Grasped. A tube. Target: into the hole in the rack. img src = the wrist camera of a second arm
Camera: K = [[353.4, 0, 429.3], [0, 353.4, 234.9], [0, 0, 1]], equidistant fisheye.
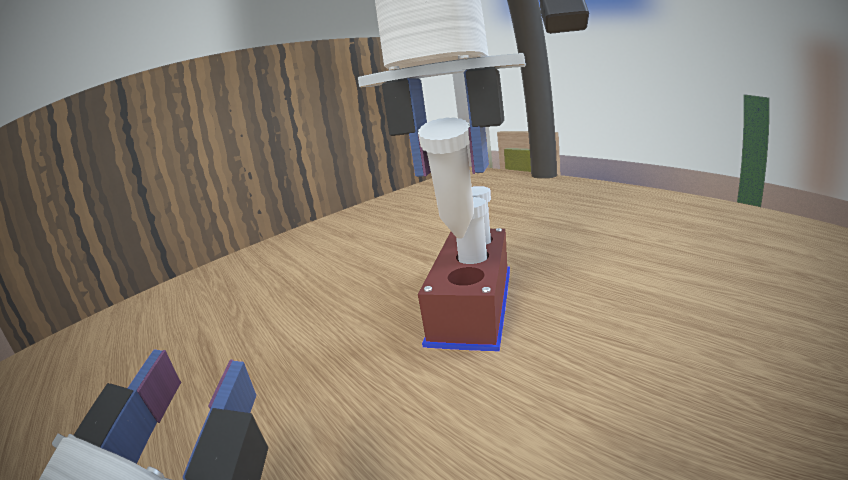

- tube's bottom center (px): [460, 235]
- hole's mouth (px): [466, 275]
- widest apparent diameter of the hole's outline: 37 px
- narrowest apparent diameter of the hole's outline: 18 px
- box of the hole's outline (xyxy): [447, 267, 484, 285]
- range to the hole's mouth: 23.9 cm
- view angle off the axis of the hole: 60.8°
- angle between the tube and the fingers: 20.0°
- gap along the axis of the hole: 30.0 mm
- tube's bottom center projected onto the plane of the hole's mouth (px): [464, 276]
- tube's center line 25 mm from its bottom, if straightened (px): [455, 198]
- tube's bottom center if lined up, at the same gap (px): [461, 234]
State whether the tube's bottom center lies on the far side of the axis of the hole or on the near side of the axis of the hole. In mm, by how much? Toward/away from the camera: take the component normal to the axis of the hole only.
1.0 mm to the near side
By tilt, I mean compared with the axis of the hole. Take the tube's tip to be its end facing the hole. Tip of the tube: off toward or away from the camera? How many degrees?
Away, 20.0°
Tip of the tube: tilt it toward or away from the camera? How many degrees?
Toward, 20.0°
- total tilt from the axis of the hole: 20.0°
